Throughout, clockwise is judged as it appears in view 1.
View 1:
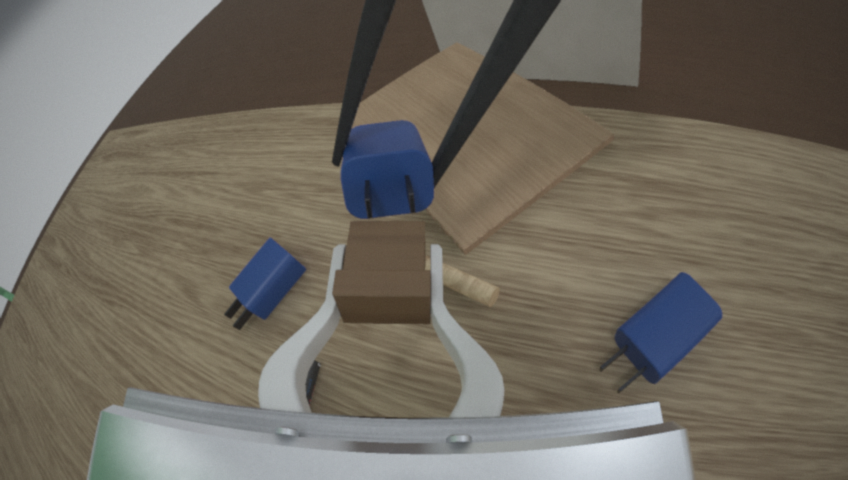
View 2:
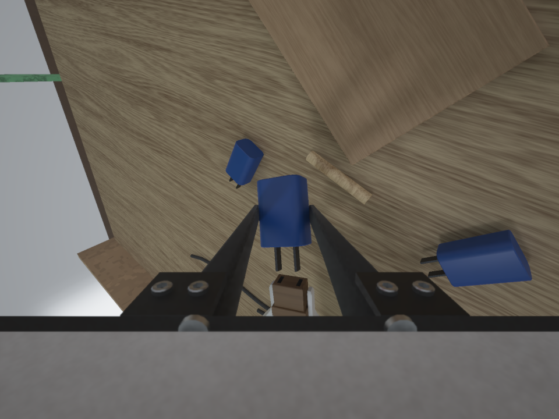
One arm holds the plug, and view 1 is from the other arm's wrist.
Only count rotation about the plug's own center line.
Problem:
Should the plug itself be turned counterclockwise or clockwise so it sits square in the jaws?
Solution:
clockwise

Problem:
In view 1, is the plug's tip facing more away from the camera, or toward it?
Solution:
toward

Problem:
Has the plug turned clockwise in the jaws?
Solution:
no
